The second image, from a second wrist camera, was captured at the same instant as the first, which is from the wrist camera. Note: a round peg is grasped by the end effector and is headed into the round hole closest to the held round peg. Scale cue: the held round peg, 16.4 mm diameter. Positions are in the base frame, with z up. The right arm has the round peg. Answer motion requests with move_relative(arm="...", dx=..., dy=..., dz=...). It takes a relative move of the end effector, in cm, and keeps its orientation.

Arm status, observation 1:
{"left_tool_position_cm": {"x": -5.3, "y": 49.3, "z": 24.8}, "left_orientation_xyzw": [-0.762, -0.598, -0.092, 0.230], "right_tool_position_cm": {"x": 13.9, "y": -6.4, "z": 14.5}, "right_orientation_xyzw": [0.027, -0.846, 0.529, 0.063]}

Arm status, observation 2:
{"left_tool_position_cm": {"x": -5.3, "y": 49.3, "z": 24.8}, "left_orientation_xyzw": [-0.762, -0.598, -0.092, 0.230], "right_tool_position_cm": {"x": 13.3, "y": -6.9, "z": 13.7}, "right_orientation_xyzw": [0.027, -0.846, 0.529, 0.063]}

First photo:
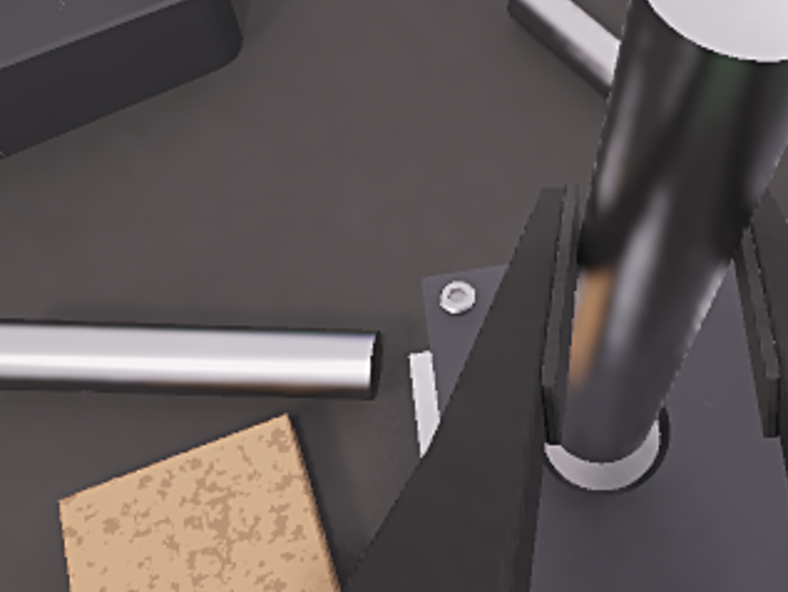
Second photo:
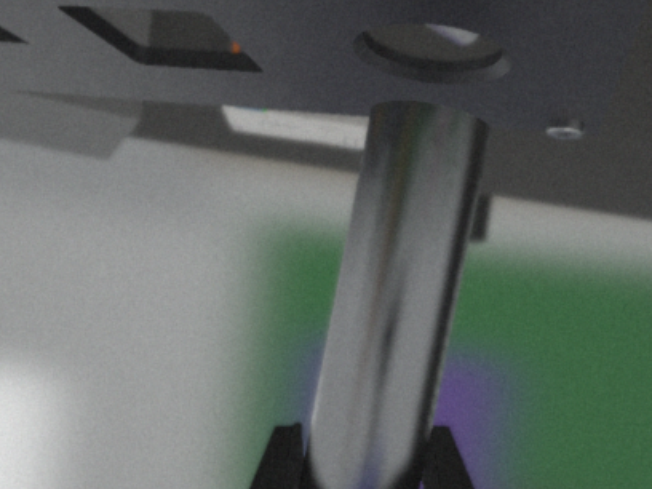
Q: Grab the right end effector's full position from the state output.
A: {"x": 13.3, "y": -6.9, "z": 13.7}
